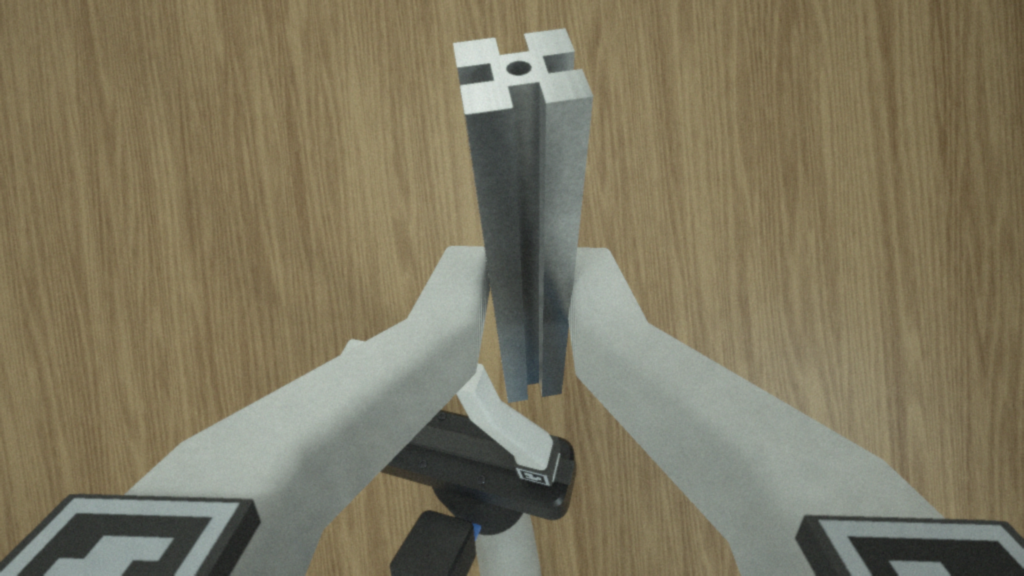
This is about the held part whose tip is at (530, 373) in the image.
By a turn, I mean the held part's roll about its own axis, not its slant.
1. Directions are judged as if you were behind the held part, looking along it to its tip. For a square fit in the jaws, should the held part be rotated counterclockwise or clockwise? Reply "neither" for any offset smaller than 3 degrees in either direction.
Clockwise

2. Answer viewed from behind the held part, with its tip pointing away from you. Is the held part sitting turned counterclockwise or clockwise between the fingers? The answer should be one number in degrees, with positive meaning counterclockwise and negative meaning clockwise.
+10.7

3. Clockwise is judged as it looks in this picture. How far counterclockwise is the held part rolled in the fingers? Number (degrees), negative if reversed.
+10.7

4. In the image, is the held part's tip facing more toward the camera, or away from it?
Away
